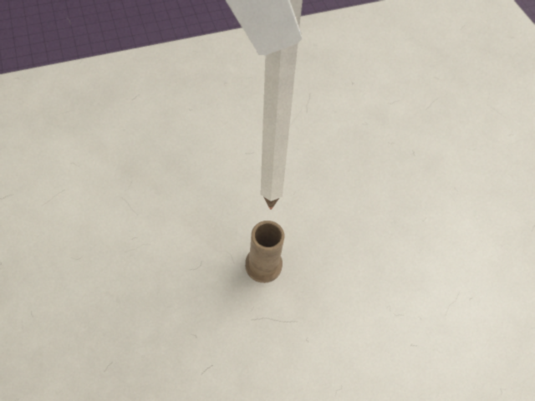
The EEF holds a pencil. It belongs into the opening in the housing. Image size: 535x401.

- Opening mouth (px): [268, 234]
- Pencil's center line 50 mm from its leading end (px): [275, 134]
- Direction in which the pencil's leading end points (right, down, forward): [-0.03, 0.55, 0.83]
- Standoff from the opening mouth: 18.8 mm
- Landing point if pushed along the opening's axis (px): [268, 228]
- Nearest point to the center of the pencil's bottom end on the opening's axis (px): [270, 216]
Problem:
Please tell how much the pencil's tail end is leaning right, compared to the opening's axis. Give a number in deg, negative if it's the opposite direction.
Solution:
-2
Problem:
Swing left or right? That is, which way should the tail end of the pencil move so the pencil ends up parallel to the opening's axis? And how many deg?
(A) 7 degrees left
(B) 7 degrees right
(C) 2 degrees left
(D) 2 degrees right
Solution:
D
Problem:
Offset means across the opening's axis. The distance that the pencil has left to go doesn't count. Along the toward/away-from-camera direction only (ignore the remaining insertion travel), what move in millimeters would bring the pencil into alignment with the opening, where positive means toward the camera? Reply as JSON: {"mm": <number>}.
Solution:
{"mm": 3.7}
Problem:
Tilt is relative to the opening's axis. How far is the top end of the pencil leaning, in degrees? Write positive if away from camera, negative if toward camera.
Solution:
+3°
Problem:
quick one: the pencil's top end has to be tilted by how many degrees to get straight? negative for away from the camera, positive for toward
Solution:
+3°
